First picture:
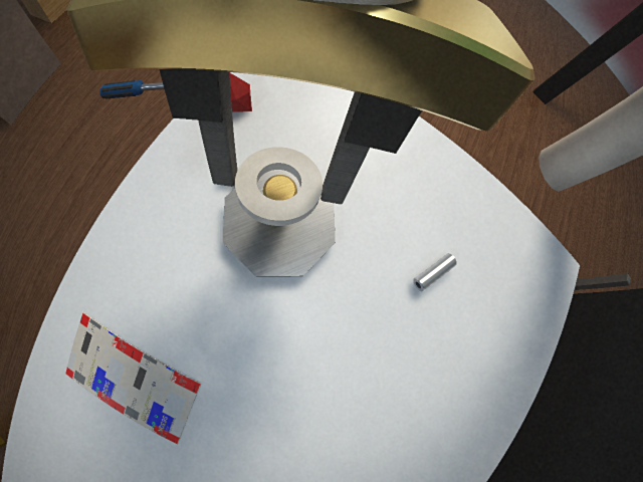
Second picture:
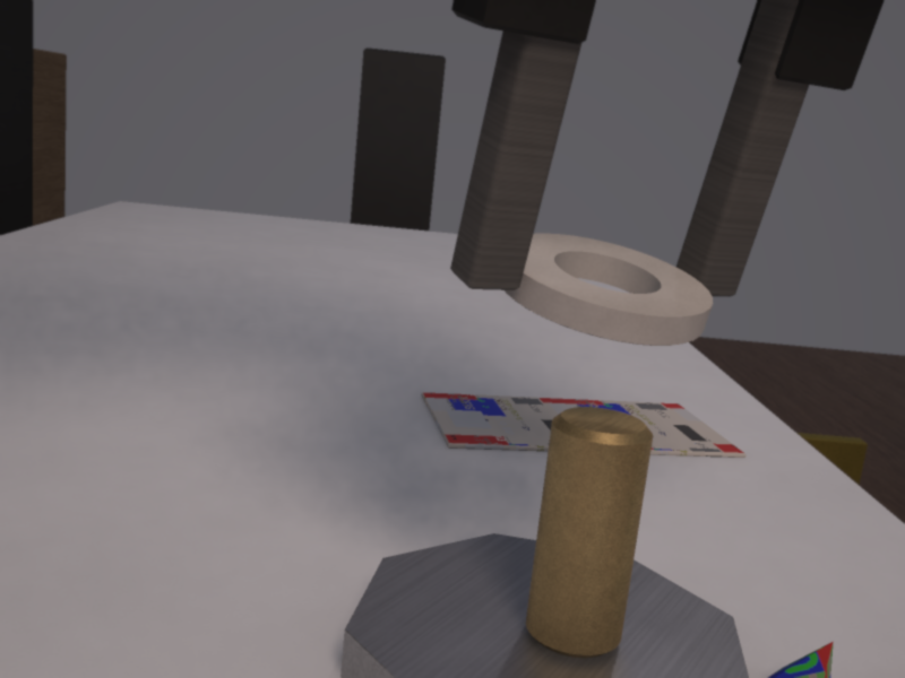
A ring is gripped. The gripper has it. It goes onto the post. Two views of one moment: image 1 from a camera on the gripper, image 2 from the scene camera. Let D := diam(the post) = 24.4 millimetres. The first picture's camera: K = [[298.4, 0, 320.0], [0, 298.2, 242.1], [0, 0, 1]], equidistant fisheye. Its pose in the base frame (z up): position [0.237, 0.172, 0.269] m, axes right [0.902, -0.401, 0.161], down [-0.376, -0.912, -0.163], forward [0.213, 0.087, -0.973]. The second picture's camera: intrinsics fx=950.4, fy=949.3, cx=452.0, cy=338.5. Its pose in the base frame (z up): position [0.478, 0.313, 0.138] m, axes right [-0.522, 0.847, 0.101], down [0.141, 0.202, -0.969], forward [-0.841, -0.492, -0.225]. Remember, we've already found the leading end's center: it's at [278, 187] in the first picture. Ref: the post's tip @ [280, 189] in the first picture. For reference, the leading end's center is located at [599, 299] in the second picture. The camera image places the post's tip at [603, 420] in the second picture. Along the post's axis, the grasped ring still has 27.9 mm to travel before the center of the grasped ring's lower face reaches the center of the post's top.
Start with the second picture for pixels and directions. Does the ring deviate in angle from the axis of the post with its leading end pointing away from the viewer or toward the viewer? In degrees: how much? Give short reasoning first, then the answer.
If it were straight, the ring would be seen about 80° from end-on
It's seen about 71° from end-on
Its top leans 80 - 71 = 9° toward the viewer, so its leading end points away from the viewer
=> away, 9°
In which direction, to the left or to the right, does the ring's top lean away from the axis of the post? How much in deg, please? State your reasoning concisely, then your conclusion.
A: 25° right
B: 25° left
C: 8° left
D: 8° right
Leading end at [599, 299]
10 mm back along its center line: [610, 260]
If it were straight, that would be at [605, 258]
The difference has a component of 5.8 px to the right
At about 4.23 px/mm, that's 5.8 / 4.23 = 1.4 mm
Its top leans asin(1.4 / 10) = 8° that way, so its leading end points to the left
=> D
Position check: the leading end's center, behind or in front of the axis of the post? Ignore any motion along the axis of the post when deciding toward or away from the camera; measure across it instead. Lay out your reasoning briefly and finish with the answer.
The second picture: leading end at [599, 299], post at [603, 420]
The first picture: leading end at [278, 187], post at [280, 189]
Let g be the gap along the axis, d the offset away from the second picture's camera, and s the offset to the right in the second picture
s ≈ -5.0 mm
In the second picture it looks 28.8 mm out along the axis: 0.96 g + 0.29 d = 28.8
In the first picture it looks 1.2 mm out along the axis: 0.34 g - 0.7 d + 0.63 s = 1.2
Solving: g = 27.8 mm, d = 7.3 mm
=> behind
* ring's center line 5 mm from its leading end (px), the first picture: [278, 182]
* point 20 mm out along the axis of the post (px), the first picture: [281, 179]
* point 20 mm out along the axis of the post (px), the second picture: [614, 339]
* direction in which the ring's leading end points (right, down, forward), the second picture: [-0.21, 0.90, 0.39]
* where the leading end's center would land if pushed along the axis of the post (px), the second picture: [584, 408]
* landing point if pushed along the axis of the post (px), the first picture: [277, 201]
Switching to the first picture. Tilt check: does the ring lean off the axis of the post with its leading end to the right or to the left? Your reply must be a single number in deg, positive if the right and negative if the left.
0
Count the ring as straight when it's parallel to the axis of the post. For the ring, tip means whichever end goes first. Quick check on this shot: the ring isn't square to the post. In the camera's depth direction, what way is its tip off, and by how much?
Toward the camera, 12°
